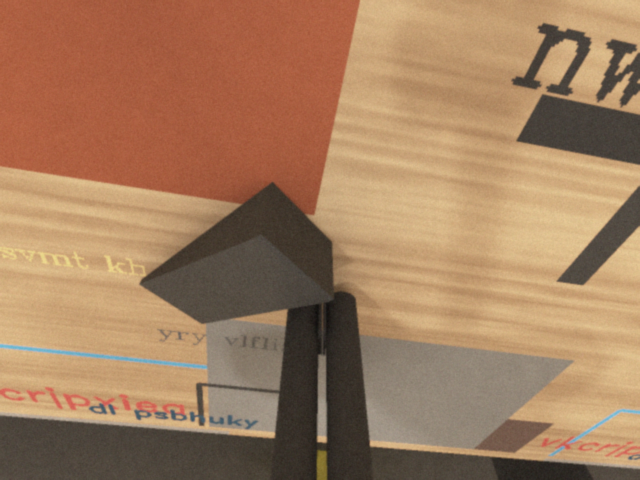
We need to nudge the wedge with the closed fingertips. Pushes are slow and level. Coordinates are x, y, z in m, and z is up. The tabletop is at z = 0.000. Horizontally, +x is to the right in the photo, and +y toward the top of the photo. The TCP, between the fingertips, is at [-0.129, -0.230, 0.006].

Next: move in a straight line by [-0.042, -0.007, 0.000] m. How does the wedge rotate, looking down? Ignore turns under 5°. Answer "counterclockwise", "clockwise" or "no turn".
clockwise

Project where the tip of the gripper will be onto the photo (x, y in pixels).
[221, 310]

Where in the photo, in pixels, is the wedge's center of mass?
[245, 267]

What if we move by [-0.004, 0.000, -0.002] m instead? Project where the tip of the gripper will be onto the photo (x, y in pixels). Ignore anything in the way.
[312, 295]
